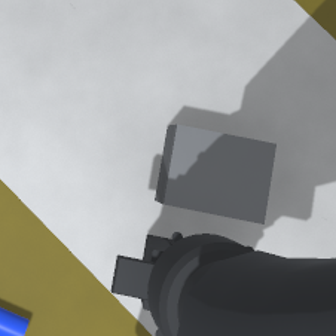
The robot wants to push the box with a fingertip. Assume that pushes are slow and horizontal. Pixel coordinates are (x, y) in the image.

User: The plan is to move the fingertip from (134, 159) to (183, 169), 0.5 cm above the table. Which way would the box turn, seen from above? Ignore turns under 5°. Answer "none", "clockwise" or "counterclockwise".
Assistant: none
